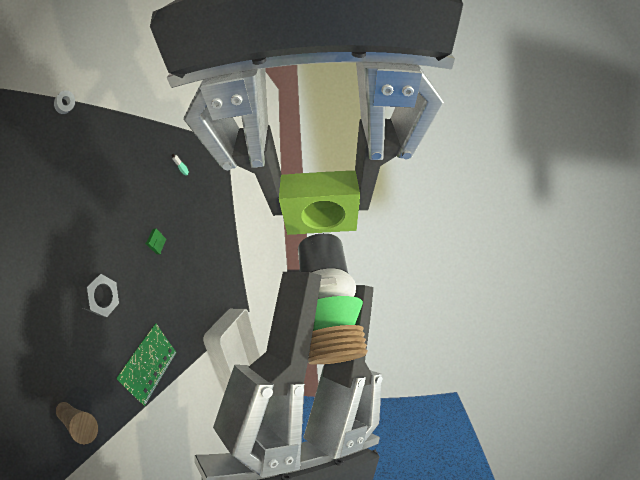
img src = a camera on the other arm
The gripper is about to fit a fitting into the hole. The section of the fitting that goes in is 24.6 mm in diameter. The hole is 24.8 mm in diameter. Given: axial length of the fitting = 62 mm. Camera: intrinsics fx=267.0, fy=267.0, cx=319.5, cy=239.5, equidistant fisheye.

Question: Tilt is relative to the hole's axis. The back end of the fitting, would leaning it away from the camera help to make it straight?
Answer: No
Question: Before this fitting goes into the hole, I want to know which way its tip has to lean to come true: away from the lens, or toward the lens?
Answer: Away from the lens
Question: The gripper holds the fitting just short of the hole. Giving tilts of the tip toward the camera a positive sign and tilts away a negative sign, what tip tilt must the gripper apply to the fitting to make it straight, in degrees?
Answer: -2°
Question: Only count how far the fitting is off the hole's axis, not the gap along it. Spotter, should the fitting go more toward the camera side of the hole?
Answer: No
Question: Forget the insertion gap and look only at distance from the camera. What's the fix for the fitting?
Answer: Move it away from the camera.
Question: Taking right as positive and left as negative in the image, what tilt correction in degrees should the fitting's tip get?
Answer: 5°
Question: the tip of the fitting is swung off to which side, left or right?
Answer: left
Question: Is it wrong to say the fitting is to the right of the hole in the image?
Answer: Yes
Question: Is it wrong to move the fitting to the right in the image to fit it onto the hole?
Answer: No
